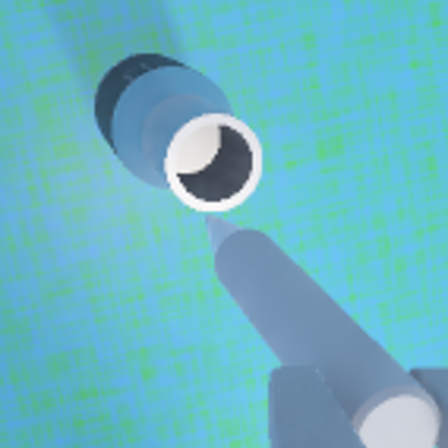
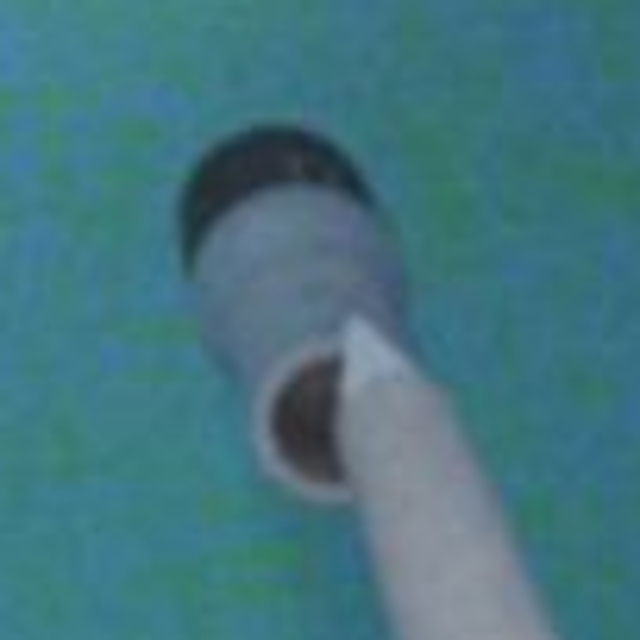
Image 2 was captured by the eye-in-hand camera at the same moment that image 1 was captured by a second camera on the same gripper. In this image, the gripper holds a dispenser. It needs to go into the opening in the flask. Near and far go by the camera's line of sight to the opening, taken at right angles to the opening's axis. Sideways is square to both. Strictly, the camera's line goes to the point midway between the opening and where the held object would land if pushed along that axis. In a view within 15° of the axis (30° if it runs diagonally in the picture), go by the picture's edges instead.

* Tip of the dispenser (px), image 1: (209, 219)
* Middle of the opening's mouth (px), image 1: (214, 163)
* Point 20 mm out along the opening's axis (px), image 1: (237, 183)
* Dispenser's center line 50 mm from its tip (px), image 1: (272, 291)
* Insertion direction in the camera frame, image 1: [-0.05, -0.25, 0.97]
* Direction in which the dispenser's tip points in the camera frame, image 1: [-0.05, -0.25, 0.97]
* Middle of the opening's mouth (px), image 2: (340, 421)
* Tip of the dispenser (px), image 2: (355, 324)
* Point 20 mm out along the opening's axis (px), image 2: (362, 490)
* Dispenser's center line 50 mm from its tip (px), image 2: (424, 504)
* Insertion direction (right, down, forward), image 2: [0.10, -0.41, 0.91]
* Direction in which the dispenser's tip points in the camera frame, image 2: [0.10, -0.41, 0.91]
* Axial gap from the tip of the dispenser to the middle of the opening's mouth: 0 mm
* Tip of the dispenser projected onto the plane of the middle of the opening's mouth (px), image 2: (355, 323)
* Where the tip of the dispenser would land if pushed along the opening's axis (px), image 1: (209, 219)
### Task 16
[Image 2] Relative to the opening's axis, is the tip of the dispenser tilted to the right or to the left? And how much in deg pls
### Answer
0°
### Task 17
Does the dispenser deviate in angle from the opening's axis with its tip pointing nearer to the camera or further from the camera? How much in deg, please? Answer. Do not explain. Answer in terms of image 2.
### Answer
0°
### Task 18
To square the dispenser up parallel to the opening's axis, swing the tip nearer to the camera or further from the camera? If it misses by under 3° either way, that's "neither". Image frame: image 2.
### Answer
neither
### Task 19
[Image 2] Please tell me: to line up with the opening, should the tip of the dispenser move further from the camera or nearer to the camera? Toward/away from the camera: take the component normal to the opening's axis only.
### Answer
Further
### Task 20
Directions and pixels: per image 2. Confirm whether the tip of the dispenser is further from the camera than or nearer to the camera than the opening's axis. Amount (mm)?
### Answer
Nearer, 11 mm
